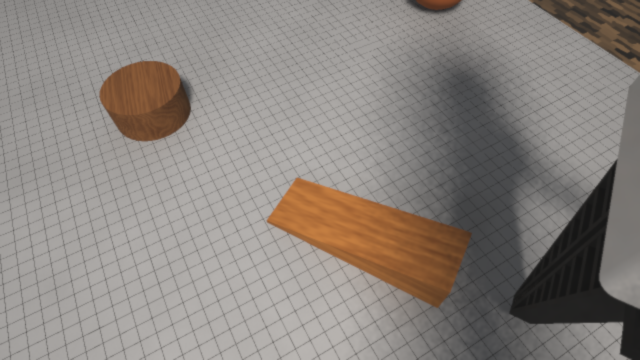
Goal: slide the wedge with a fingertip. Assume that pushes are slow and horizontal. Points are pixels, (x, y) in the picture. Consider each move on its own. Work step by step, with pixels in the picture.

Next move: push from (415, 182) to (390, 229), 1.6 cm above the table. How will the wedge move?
Center of mass: (384, 241)
The line of the push goes through the center of mass.
That leaves almost no lever to turn it.
Answer: It slides along with almost no turn.

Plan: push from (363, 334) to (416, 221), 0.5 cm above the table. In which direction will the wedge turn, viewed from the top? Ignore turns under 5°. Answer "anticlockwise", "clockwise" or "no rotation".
Center of mass: (384, 241)
Looking along the push, its line passes 1.2 cm right of the center of mass.
Pushing on the right turns it counterclockwise.
Answer: anticlockwise
